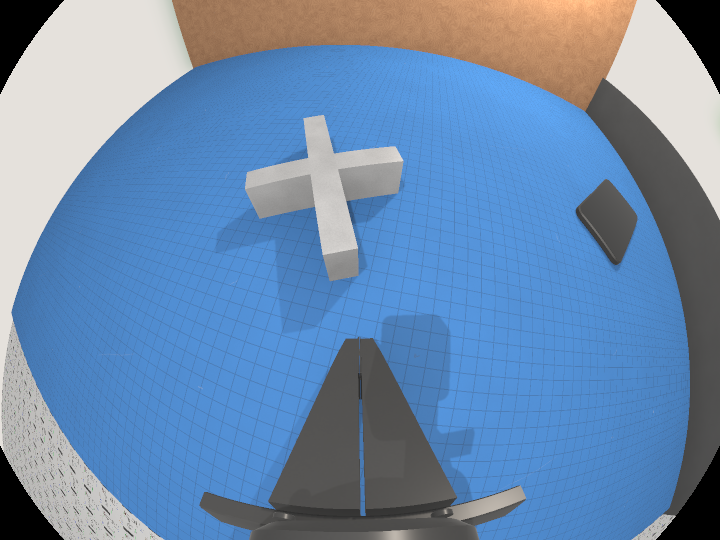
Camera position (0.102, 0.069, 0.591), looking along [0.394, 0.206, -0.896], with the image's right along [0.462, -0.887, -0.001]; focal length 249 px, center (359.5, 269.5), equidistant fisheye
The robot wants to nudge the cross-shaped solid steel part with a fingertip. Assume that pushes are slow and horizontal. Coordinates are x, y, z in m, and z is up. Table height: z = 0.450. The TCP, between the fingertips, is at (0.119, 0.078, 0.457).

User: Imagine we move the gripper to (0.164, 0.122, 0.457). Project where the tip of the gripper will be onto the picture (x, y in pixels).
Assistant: (330, 251)

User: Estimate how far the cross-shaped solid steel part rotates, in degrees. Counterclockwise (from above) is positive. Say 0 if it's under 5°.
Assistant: 0

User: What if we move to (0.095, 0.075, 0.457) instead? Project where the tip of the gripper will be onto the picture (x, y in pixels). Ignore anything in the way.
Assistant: (342, 392)

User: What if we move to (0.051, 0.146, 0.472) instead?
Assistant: (188, 386)

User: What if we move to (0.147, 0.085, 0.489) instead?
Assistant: (375, 277)
